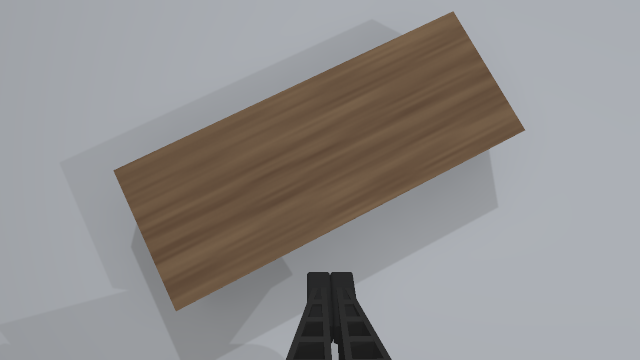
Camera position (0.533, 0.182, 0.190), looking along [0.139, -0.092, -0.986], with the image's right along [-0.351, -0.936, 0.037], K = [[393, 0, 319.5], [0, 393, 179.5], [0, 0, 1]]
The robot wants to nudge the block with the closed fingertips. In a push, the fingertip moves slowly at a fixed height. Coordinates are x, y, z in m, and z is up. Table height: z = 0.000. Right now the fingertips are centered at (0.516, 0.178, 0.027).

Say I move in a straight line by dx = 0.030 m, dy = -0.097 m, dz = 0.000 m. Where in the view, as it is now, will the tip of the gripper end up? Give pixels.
(513, 134)

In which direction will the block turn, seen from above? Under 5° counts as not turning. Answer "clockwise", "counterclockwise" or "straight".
straight

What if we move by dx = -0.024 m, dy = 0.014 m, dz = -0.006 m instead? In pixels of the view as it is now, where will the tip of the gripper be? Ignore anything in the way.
(317, 348)

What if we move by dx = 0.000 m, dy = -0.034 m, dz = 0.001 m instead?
(406, 250)
